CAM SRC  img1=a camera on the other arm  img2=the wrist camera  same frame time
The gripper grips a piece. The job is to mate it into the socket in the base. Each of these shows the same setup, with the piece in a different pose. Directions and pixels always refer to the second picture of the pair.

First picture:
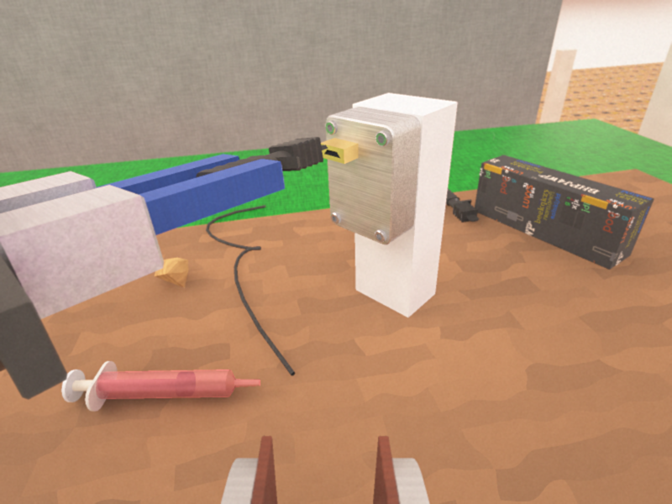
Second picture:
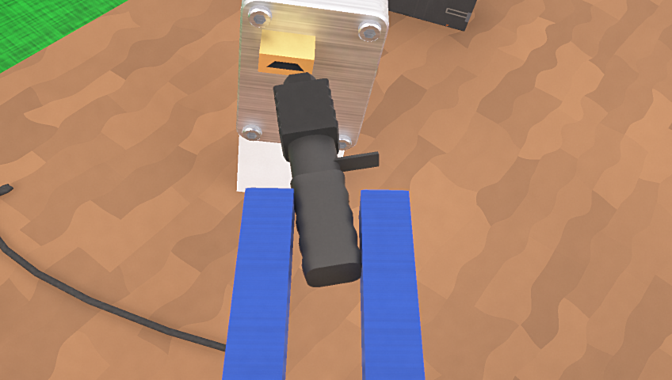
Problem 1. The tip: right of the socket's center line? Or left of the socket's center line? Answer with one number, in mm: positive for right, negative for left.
+3.7

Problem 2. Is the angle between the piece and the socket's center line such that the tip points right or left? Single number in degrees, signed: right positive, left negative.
-9

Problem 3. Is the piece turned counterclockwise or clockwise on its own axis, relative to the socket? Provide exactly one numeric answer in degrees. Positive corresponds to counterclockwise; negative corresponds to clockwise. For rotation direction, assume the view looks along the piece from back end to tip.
+12
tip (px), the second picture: [298, 75]
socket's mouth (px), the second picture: [285, 65]
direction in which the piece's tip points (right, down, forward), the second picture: [-0.15, -0.75, 0.64]

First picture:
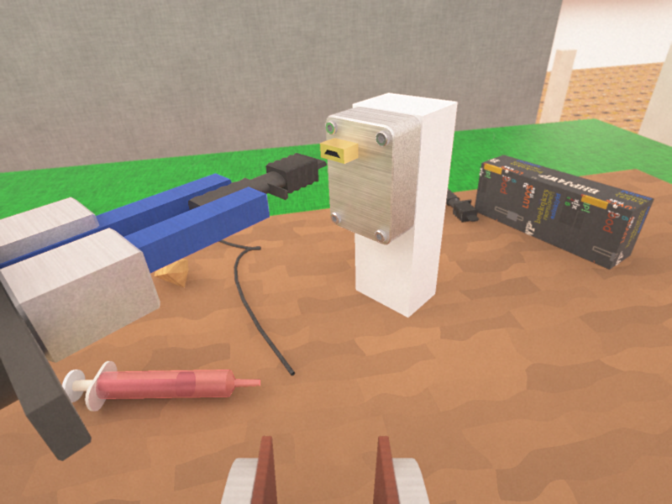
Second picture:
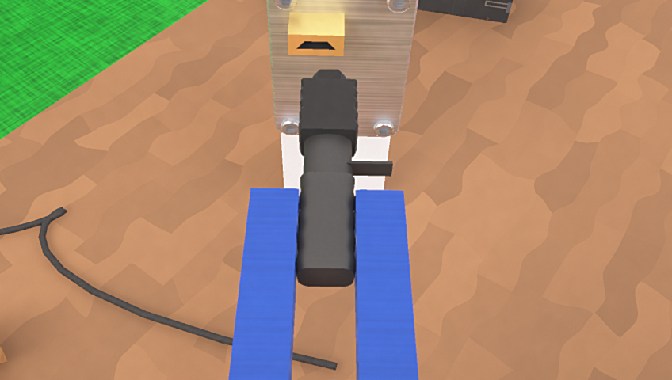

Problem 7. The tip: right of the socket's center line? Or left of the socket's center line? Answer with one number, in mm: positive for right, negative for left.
+3.8

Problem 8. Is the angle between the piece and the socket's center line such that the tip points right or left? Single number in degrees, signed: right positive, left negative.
0

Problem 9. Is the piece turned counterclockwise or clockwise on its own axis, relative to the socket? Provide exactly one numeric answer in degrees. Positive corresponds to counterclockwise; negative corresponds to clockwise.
0
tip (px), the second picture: [329, 71]
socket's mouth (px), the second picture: [316, 45]
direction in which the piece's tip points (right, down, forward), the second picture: [0.01, -0.78, 0.63]

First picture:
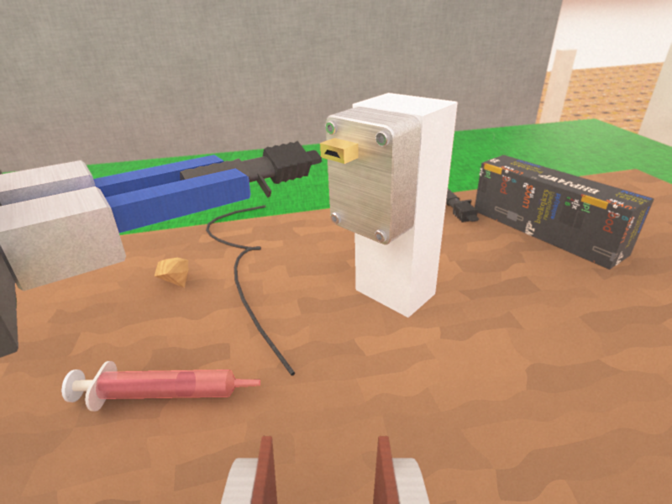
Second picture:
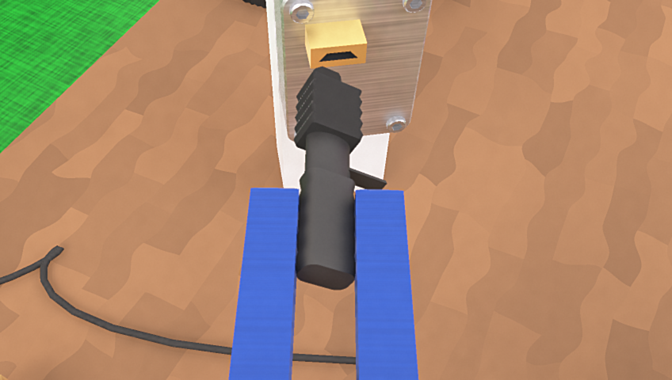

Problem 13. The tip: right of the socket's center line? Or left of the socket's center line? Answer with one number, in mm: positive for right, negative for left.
-3.4

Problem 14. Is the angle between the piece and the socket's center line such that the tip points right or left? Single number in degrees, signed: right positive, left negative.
+10

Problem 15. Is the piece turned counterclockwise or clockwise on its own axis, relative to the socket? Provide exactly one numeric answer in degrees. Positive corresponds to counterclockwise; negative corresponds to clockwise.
-27
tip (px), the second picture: [329, 71]
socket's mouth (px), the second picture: [338, 56]
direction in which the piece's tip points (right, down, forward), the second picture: [0.01, -0.78, 0.63]

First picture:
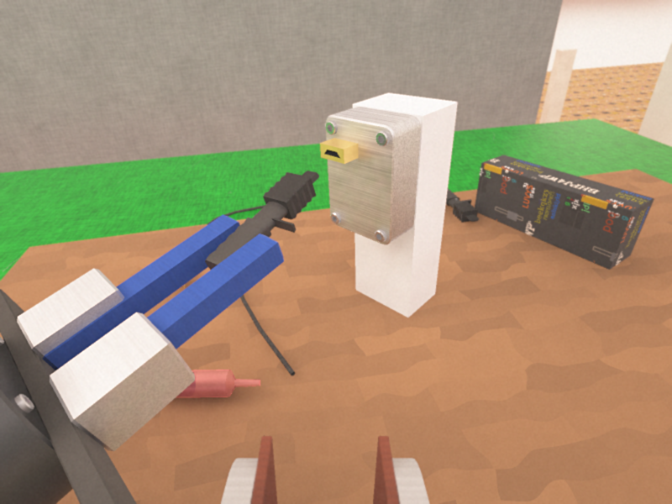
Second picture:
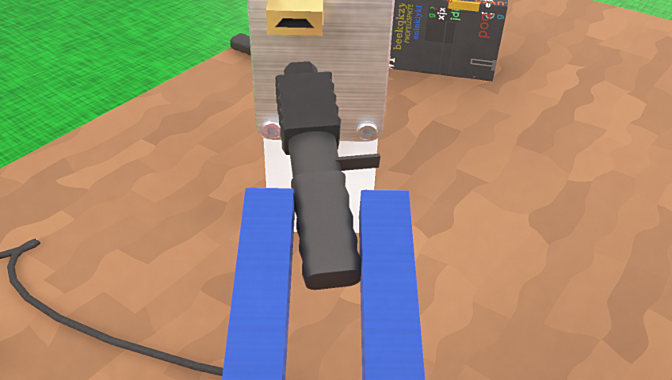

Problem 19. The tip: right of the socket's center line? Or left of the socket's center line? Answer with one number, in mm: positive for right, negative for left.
+2.6

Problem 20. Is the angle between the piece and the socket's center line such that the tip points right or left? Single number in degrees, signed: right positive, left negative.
-10

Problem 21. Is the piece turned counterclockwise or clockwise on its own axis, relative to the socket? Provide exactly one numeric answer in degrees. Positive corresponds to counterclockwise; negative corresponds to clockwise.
0
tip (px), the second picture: [299, 63]
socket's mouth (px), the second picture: [294, 23]
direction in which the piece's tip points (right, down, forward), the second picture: [-0.14, -0.81, 0.57]
